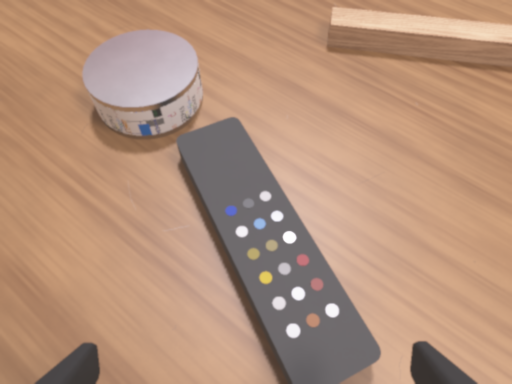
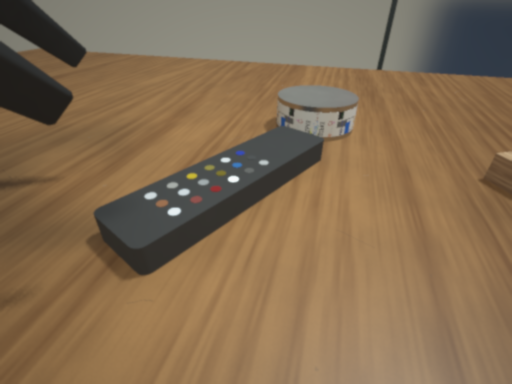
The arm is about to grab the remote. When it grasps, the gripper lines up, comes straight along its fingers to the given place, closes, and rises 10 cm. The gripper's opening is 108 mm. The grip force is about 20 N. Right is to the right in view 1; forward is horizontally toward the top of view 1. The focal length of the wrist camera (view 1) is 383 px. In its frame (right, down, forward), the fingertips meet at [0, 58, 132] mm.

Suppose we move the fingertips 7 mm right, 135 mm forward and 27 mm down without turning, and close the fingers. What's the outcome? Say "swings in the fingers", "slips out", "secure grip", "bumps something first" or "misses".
misses

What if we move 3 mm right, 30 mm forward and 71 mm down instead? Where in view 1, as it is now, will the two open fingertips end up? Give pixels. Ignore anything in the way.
[162, 318] and [360, 318]
